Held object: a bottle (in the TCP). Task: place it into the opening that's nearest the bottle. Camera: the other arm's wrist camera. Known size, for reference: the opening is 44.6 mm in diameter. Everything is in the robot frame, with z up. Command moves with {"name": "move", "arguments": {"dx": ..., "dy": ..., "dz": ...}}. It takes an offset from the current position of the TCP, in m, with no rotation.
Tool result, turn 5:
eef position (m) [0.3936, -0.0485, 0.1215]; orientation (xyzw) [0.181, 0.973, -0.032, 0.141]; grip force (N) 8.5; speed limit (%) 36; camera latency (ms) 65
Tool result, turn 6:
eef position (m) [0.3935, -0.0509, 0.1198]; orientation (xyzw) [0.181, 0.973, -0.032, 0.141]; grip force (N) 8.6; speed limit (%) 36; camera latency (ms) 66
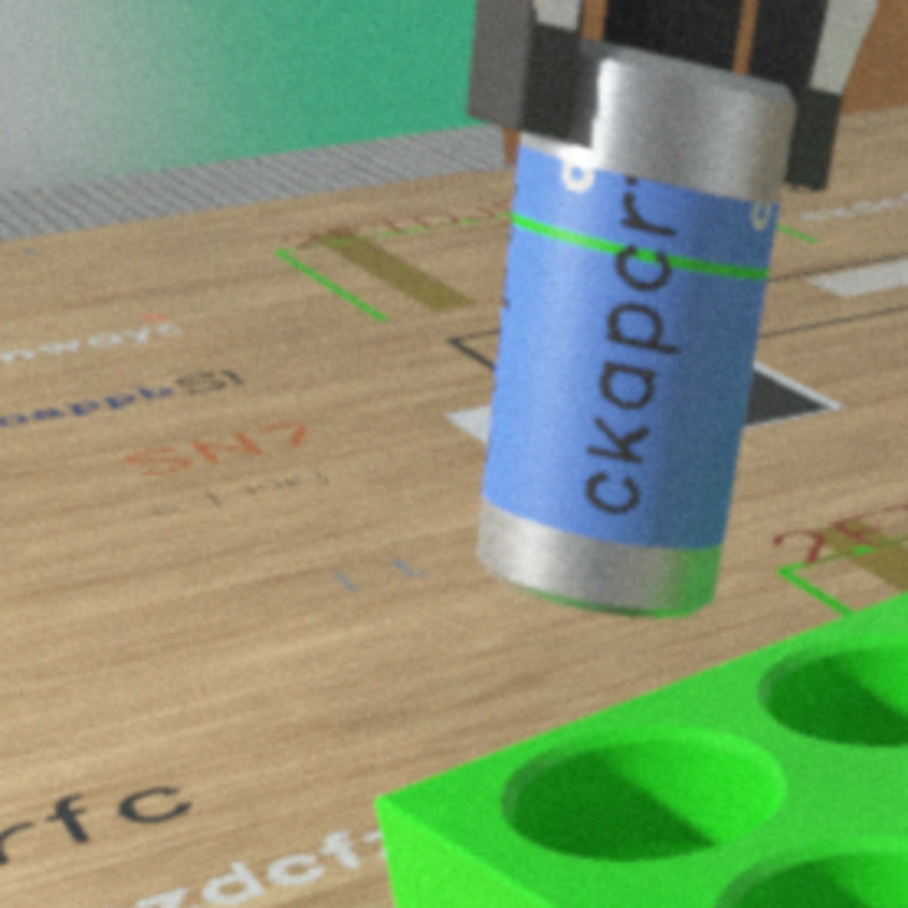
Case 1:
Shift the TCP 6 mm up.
{"name": "move", "arguments": {"dx": 0.0000, "dy": 0.0000, "dz": 0.0060}}
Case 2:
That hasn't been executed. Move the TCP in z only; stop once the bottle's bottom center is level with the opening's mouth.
{"name": "move", "arguments": {"dx": 0.0000, "dy": 0.0000, "dz": -0.0339}}
